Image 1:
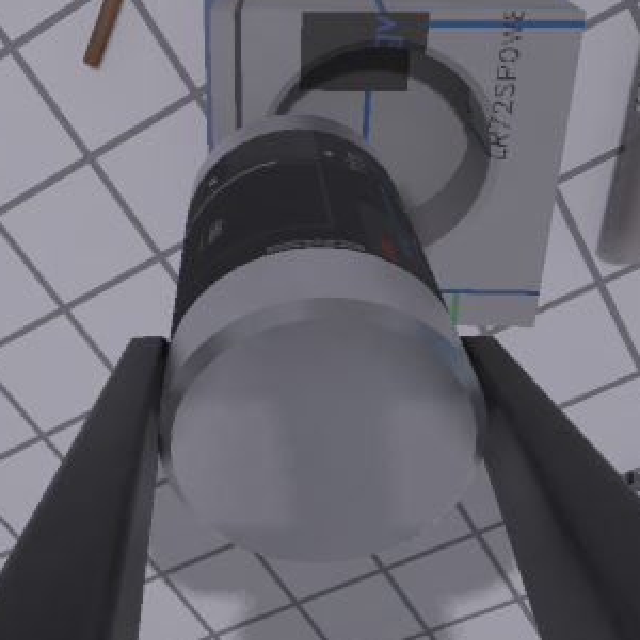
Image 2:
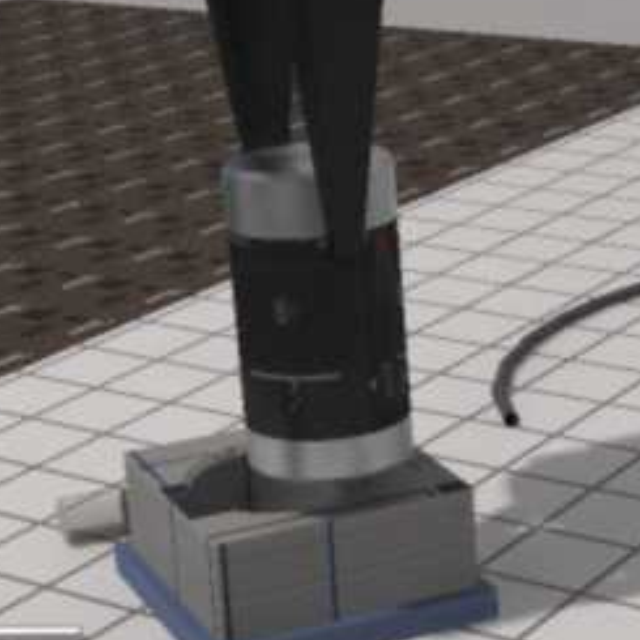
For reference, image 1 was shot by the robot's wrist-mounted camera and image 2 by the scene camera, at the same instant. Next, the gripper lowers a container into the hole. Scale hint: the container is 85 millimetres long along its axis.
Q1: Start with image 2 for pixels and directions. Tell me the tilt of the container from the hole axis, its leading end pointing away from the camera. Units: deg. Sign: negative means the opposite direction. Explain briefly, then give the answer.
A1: If it were straight, the container would be seen about 69° from end-on
It's seen about 72° from end-on
Its tail end leans 72 - 69 = 3° farther from the camera, so its leading end points closer to the camera
=> -3
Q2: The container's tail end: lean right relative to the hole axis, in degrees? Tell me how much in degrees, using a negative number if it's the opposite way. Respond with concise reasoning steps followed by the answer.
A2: Leading end at (331, 458)
50 mm back along its center line: (317, 284)
If it were straight, that would be at (321, 286)
The difference has a component of 3.3 px left
At about 3.69 px/mm, that's 3.3 / 3.69 = 0.9 mm
Its tail end leans asin(0.9 / 50) = 1° that way, so its leading end points right
=> -1
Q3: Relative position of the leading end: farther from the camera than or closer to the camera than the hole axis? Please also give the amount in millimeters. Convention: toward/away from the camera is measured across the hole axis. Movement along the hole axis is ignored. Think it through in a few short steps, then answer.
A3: Image 2: leading end at (331, 458), hole at (280, 474)
Image 1: leading end at (292, 210), hole at (377, 162)
Let g be the gap along the axis, d the offset away from image 2's camera, and s the offset to the right in image 2
s ≈ 14.6 mm
In image 2 it looks 3.4 mm out along the axis: 0.93 g + 0.37 d = 3.4
In image 1 it looks -20.7 mm across the axis (right is positive): 0.8 d - 0.6 s = -20.7
Solving: g = 9.6 mm, d = -14.9 mm
=> Closer, 14.9 mm
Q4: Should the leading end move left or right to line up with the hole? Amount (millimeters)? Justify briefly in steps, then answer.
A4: Leading end at (331, 458), hole at (280, 474)
Gap along the axis ≈ 9.7 mm
Pushed straight in, it lands at (333, 490)
Its miss has a component of 51.9 px right
Scale that way ≈ 3.55 px/mm
Offset = 51.9 / 3.55 = 14.6 mm
=> Left, 14.6 mm
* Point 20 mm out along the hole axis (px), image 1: (384, 194)
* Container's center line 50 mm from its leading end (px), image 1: (306, 322)
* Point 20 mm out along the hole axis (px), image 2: (276, 409)
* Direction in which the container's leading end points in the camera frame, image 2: [0.06, 0.96, 0.27]
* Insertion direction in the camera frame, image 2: [0.04, 0.95, 0.32]
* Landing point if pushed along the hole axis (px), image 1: (292, 194)
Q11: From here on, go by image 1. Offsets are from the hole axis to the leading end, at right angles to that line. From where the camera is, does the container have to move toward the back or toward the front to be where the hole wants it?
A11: front
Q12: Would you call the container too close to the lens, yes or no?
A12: No
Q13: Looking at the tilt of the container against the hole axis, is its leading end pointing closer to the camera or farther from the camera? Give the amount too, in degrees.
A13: Closer, 1°
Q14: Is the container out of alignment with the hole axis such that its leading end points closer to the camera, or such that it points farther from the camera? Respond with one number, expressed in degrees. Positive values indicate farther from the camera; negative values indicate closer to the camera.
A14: -1
